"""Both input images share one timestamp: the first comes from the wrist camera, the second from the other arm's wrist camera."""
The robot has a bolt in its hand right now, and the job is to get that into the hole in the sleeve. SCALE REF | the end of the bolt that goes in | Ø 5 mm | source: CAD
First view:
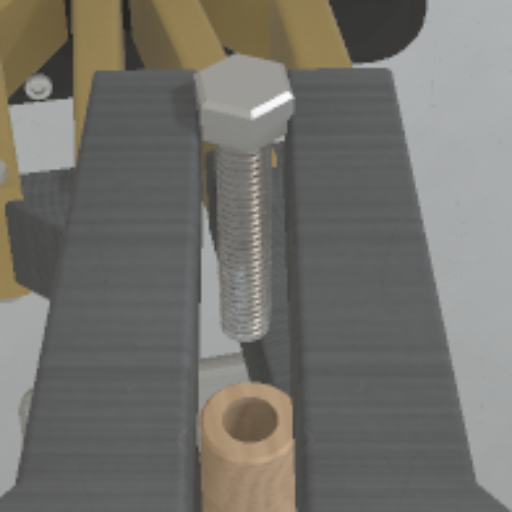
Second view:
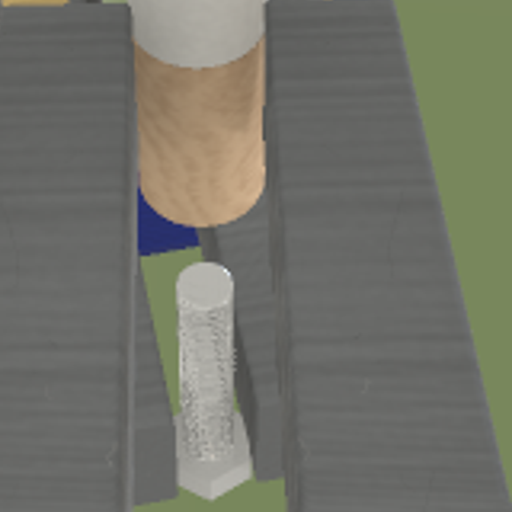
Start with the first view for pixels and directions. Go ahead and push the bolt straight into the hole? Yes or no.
No. Move the bolt 2.6 mm to the near side. Then slide it straight in.
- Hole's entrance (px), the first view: [250, 419]
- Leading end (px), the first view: [245, 324]
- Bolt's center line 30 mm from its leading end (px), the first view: [243, 82]
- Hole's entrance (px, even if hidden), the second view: [201, 178]
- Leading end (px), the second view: [204, 284]
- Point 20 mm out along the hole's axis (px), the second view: [205, 315]
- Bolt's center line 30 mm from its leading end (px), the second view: [209, 460]
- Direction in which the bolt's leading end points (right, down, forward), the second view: [-0.01, -0.68, -0.73]
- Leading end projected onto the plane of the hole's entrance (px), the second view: [203, 205]
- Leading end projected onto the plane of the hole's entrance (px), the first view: [245, 398]
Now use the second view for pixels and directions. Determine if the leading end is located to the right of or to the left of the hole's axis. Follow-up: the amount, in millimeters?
0.0 mm
